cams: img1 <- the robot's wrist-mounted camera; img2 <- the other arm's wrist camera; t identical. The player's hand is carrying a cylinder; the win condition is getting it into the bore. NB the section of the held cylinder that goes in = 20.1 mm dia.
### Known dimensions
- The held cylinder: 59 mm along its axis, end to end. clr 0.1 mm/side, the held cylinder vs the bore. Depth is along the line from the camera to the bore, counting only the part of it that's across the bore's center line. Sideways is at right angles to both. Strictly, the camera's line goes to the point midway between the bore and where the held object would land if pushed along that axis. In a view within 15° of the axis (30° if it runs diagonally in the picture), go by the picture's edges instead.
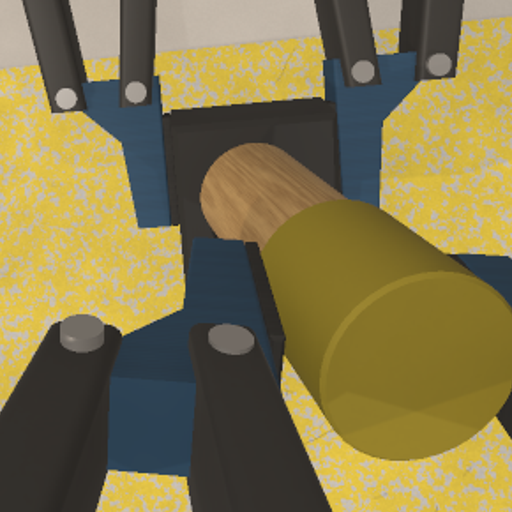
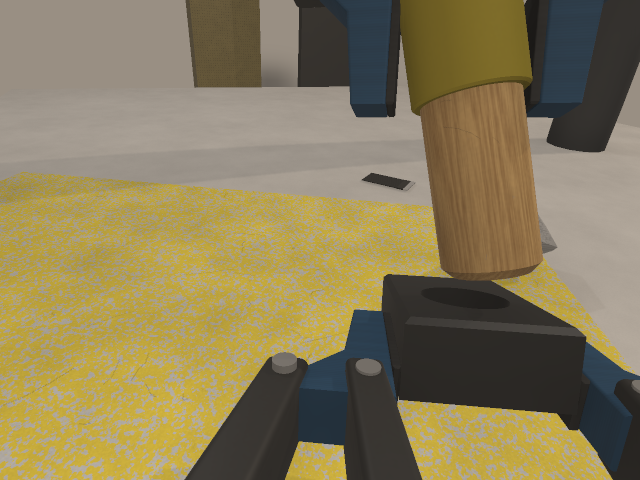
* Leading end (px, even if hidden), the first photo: (248, 190)
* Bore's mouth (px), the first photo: (258, 217)
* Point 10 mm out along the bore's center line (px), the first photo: (265, 237)
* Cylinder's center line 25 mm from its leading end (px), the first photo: (299, 243)
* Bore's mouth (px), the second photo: (463, 297)
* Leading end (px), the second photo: (490, 272)
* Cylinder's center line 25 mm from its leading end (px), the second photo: (476, 155)
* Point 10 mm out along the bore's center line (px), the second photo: (467, 256)
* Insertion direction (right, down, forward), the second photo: [-0.05, 0.99, 0.10]
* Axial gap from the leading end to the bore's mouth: 8 mm
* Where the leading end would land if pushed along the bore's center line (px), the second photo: (487, 308)
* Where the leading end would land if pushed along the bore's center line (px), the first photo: (243, 176)

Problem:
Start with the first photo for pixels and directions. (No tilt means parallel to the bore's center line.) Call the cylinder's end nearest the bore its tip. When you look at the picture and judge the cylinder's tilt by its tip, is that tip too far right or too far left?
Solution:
The tip is too far left.

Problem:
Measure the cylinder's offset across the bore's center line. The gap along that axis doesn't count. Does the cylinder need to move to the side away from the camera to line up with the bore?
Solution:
Yes

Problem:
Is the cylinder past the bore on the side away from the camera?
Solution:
No
